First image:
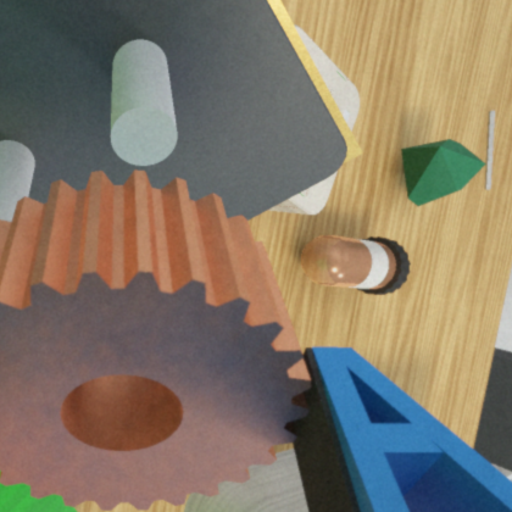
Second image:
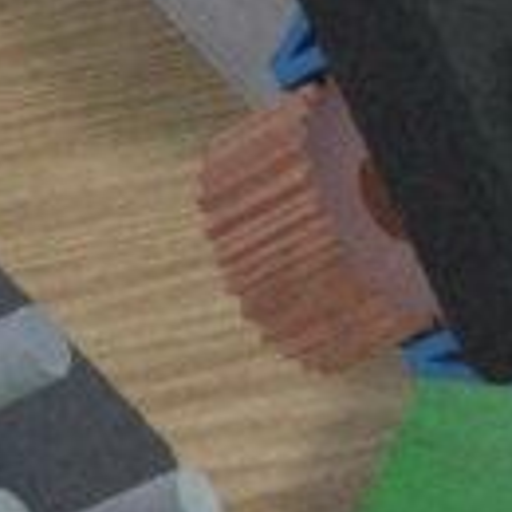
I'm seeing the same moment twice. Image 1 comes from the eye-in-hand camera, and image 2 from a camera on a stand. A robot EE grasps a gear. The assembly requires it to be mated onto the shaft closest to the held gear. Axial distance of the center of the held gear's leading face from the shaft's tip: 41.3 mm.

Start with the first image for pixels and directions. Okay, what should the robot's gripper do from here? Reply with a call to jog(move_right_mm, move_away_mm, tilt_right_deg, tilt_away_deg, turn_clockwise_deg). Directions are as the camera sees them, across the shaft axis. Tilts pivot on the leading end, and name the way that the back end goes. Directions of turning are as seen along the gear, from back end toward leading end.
jog(4.2, -0.5, 0, 6, 0)
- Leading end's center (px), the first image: (121, 302)
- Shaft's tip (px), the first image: (143, 137)
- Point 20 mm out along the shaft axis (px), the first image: (147, 202)
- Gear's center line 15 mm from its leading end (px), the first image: (121, 392)
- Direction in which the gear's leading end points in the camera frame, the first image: [0.00, -0.60, 0.80]
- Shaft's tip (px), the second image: (46, 340)
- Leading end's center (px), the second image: (282, 252)
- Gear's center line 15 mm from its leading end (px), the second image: (368, 208)
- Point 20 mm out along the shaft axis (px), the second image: (150, 287)
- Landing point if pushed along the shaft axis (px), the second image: (58, 363)
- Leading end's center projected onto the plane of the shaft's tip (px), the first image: (121, 140)
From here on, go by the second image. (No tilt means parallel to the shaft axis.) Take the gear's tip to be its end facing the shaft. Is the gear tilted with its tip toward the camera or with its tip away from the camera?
It's tilted 6° with its tip away from the camera.
